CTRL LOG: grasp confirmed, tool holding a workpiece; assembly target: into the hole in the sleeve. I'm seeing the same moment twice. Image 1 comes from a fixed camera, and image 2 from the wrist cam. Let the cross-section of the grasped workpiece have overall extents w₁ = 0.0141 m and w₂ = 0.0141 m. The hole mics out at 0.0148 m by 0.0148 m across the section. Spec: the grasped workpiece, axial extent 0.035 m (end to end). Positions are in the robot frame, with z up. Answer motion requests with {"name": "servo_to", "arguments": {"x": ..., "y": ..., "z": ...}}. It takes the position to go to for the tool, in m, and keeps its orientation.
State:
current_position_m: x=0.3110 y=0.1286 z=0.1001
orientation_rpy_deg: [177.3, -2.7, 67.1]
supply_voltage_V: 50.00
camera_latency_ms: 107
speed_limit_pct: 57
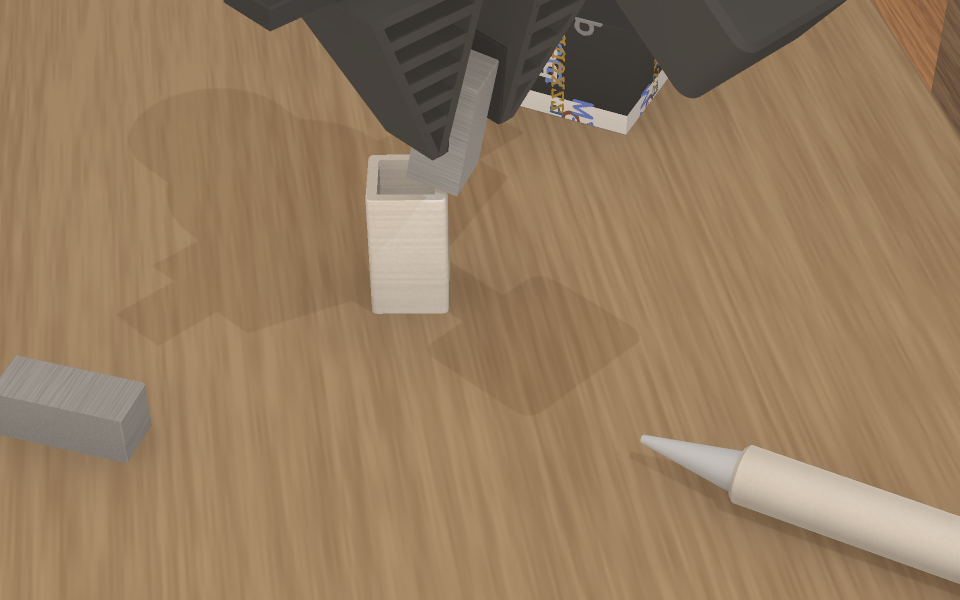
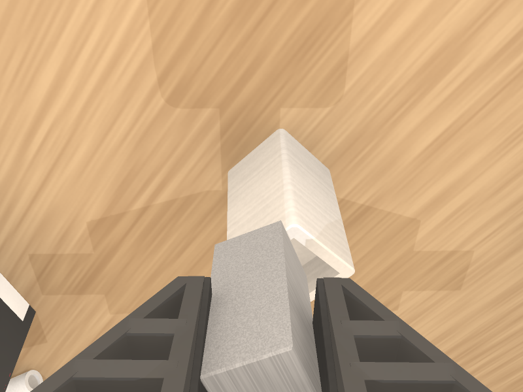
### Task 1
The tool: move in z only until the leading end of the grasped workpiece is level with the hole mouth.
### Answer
{"name": "servo_to", "arguments": {"x": 0.3110, "y": 0.1286, "z": 0.0983}}

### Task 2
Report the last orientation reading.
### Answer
[177.3, -2.7, 67.1]
